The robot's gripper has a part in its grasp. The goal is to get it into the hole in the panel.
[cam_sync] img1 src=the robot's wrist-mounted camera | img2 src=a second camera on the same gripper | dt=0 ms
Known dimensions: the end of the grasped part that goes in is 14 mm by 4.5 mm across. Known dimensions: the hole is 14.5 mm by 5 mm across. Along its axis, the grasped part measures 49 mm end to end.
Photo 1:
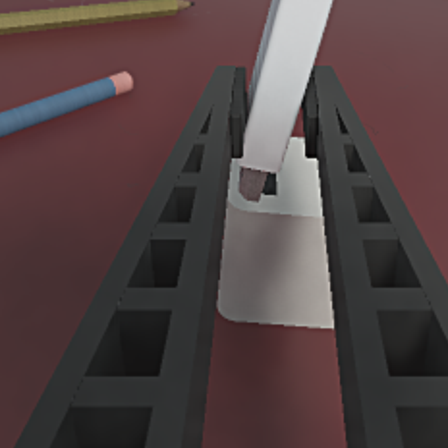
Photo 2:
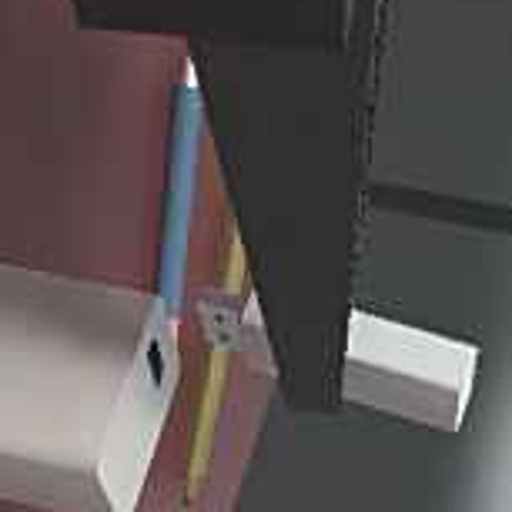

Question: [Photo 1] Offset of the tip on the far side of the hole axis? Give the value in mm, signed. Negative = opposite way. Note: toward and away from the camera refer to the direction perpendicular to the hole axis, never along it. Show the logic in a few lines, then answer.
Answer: Photo 1: tip at (249, 179), hole at (266, 176)
Photo 2: tip at (205, 310), hole at (156, 363)
Let g be the gap along the axis, d the offset away from photo 1's camera, and s the offset to the right in photo 1
s ≈ -3.8 mm
In photo 1 it looks -1.1 mm out along the axis: 0.81 g + 0.59 d + 0.01 s = -1.1
In photo 2 it looks -11.0 mm across the axis (down is positive): 0.48 d + 0.88 s = -11.0
Solving: g = 10.3 mm, d = -16.0 mm
=> -16.0

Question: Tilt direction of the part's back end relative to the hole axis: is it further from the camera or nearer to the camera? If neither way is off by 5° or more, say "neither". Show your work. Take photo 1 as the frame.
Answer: Tip at (249, 179)
30 mm back along its center line: (283, 60)
If it were straight, that would be at (263, 53)
The difference has a component of 2.4 px nearer to the camera
At about 2.16 px/mm, that's 2.4 / 2.16 = 1.1 mm
Its back end leans asin(1.1 / 30) = 2° that way, so its tip points further from the camera
=> neither
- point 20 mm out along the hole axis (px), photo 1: (275, 105)
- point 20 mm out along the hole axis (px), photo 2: (257, 384)
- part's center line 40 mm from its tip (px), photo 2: (416, 376)
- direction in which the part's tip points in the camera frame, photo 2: [-0.94, -0.29, 0.20]
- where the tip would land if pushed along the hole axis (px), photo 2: (151, 299)
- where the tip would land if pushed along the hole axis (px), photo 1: (245, 216)

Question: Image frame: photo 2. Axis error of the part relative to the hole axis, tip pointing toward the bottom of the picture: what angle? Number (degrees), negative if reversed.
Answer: -6

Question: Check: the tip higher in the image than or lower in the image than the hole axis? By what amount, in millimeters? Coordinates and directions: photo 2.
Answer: higher, 11.3 mm

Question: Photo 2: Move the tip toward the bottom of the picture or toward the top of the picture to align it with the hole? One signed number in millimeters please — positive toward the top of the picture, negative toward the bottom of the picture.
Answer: -11.3
